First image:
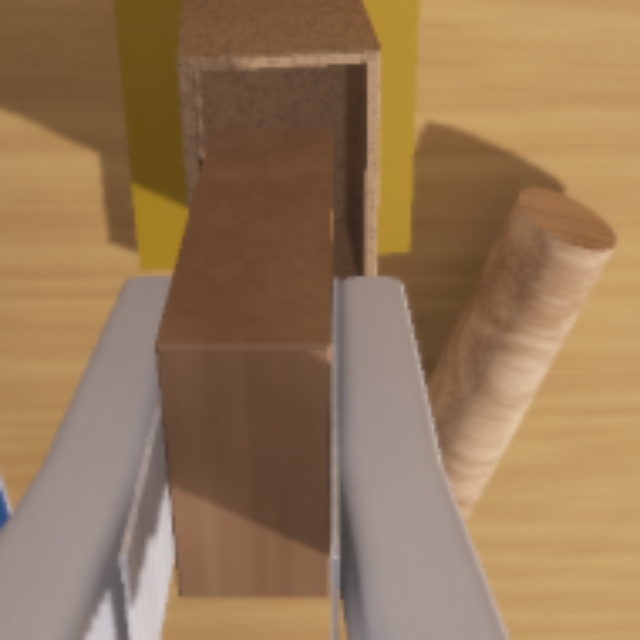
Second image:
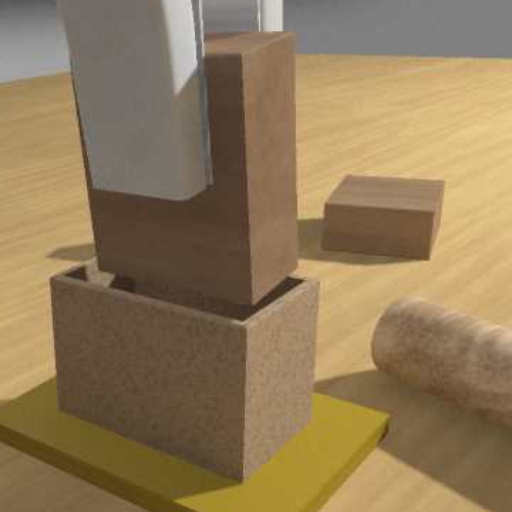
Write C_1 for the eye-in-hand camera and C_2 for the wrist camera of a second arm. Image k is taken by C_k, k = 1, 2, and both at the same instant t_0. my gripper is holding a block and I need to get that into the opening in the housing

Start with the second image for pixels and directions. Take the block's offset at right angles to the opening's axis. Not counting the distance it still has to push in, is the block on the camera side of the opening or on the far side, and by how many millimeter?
On the camera side, 4 mm.

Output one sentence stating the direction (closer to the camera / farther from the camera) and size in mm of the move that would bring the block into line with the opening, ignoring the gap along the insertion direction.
Move it 4 mm farther from the camera.

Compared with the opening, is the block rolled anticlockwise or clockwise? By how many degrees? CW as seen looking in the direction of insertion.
0°

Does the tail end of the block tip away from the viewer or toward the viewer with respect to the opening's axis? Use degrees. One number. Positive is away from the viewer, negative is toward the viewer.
-5

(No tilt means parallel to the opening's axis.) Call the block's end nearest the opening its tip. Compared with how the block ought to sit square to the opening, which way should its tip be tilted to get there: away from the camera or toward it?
Toward it

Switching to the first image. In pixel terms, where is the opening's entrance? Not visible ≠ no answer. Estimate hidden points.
(284, 197)

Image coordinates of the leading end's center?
(275, 234)

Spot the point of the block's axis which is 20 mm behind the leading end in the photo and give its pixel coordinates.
(265, 330)

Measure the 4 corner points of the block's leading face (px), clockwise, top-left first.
(214, 130), (329, 130), (330, 328), (225, 328)

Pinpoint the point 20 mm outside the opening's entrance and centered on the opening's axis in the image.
(294, 287)

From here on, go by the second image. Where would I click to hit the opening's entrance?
(180, 277)

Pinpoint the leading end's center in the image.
(194, 270)

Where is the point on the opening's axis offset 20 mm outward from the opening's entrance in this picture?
(180, 177)

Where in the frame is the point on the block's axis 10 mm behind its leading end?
(190, 222)

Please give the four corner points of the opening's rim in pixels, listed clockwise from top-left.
(62, 275), (133, 244), (306, 280), (242, 321)

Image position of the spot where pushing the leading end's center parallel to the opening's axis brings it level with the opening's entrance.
(194, 284)

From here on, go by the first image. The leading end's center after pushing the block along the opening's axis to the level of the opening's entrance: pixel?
(274, 223)

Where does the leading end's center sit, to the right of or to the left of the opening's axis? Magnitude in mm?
2 mm left

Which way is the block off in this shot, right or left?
It's off to the left.
